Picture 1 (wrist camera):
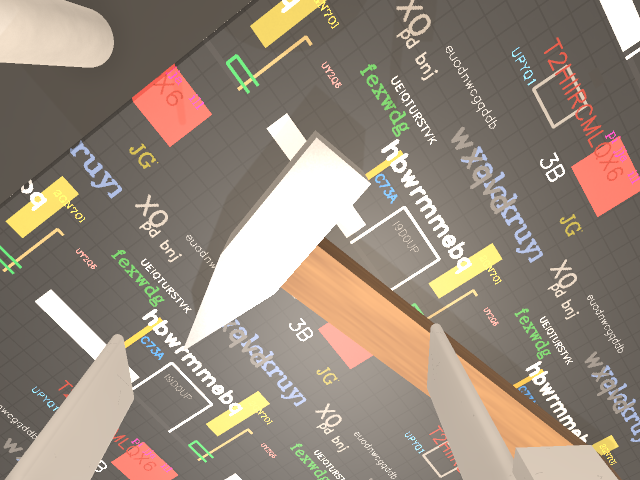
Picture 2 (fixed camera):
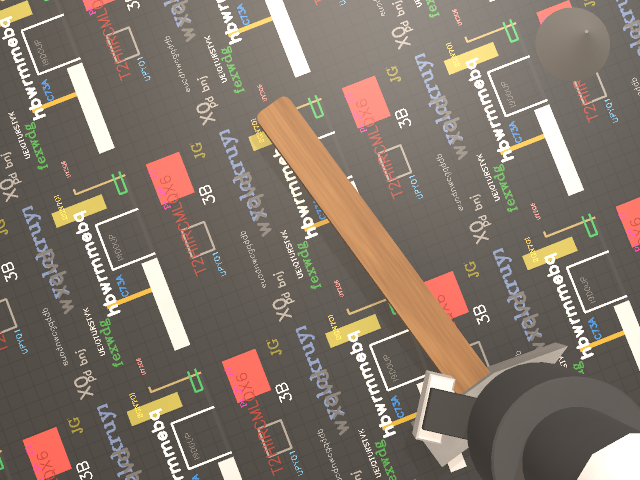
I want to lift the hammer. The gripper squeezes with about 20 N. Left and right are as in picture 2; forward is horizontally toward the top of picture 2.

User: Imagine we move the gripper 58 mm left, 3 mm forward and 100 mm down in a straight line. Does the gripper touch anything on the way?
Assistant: Yes
